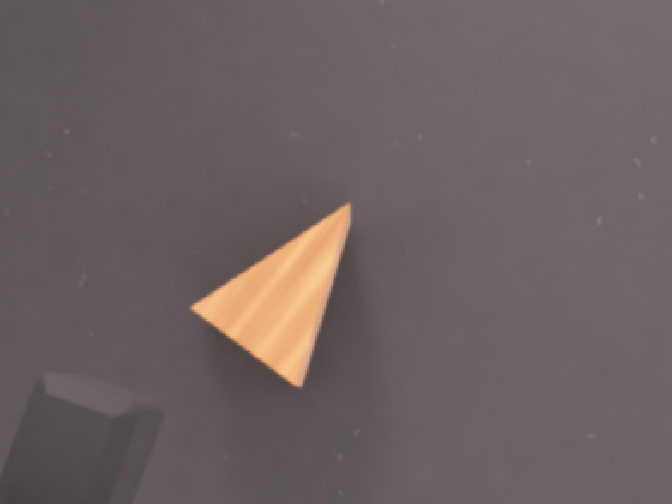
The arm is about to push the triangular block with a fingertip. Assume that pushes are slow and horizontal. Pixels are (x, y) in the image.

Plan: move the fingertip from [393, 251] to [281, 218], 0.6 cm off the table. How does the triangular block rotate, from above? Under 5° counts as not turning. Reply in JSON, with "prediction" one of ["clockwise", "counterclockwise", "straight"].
{"prediction": "counterclockwise"}
